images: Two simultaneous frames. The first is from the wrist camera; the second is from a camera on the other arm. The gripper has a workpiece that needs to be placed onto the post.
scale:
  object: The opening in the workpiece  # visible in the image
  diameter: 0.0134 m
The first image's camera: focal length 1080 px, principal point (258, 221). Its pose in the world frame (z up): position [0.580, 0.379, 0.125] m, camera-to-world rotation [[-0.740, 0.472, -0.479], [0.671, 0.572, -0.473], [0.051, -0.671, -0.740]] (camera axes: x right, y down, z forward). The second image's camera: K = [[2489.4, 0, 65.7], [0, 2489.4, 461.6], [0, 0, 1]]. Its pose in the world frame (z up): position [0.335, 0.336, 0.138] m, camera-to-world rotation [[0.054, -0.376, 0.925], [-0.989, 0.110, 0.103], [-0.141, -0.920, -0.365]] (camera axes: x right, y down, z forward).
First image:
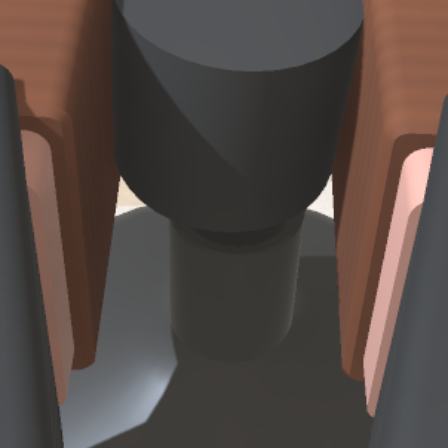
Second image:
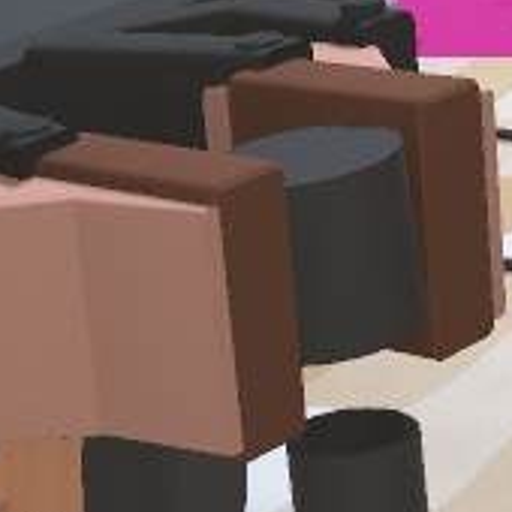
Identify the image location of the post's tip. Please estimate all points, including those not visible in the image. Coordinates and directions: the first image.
(236, 203)
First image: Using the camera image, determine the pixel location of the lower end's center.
(223, 149)
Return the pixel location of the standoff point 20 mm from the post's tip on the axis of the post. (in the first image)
(246, 10)
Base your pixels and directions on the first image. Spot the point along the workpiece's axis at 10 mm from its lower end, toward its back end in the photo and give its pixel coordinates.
(233, 50)
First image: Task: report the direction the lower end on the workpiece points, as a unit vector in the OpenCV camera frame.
[-0.09, 0.64, 0.76]
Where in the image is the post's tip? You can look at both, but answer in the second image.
(352, 431)
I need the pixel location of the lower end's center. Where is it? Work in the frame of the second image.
(330, 330)
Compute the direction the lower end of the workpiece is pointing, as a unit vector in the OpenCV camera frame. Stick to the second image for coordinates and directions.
[0.20, 0.91, 0.37]
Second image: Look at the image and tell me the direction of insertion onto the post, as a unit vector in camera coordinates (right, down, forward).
[0.14, 0.92, 0.37]
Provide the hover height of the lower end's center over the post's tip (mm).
9
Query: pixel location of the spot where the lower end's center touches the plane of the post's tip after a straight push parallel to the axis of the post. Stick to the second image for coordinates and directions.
(340, 422)
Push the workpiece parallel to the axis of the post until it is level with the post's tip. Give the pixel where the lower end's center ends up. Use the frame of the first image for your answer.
(221, 223)
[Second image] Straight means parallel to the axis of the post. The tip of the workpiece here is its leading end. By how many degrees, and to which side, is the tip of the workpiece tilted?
3° to the right
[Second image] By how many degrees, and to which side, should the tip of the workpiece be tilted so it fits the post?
3° to the left
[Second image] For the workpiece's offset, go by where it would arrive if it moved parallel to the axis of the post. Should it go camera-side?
Yes.
